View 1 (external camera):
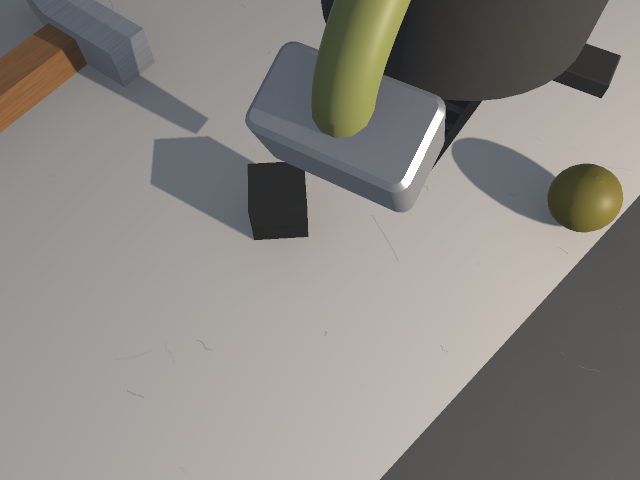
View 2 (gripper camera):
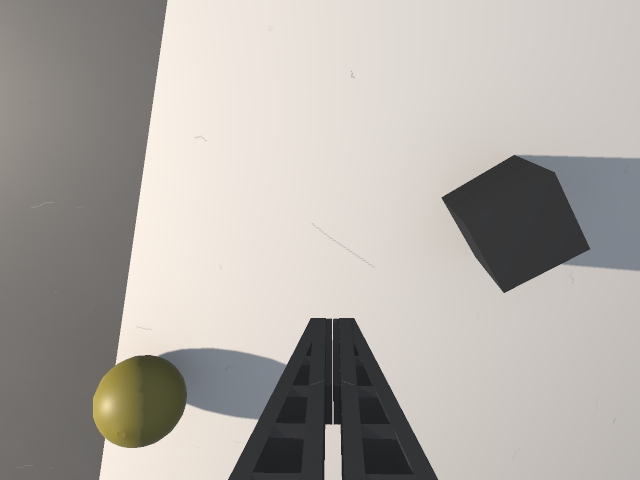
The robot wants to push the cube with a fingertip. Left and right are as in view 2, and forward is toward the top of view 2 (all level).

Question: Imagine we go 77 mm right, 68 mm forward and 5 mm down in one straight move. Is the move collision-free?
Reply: Yes
